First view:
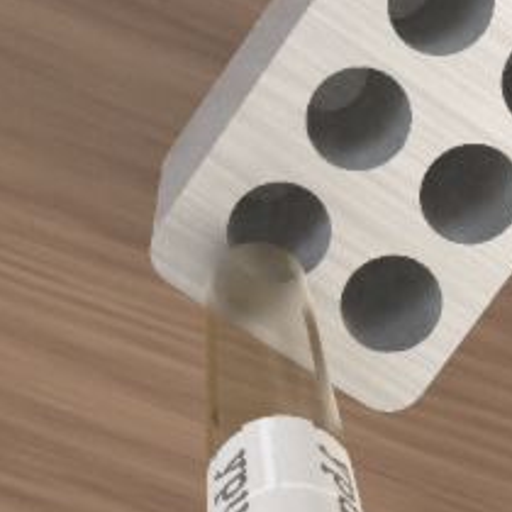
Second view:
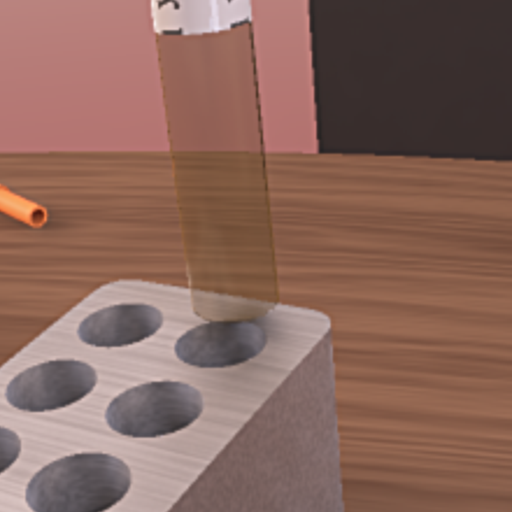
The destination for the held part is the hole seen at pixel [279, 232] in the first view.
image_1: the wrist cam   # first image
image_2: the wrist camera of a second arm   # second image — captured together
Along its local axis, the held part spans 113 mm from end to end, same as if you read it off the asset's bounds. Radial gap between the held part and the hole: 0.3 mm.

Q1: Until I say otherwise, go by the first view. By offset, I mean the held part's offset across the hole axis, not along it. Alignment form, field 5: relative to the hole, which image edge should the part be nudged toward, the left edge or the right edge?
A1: Right edge
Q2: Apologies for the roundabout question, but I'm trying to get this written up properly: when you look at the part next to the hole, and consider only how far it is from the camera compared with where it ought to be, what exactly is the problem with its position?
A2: It's too far from the camera
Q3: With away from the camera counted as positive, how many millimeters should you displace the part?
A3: -8 mm
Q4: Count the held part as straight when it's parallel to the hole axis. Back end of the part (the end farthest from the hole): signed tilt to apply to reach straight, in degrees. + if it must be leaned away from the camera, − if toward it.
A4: -3°
